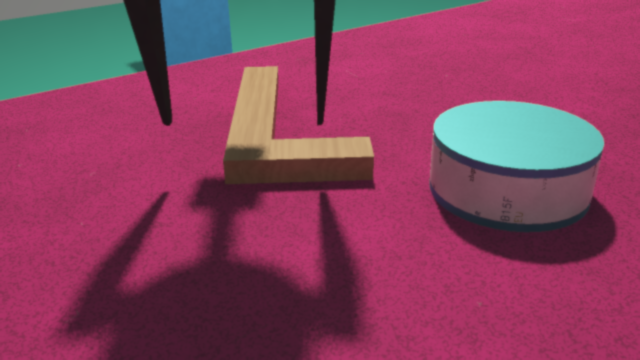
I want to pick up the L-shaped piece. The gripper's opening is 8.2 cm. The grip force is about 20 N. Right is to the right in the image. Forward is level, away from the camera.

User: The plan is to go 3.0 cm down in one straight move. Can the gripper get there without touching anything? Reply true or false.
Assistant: false
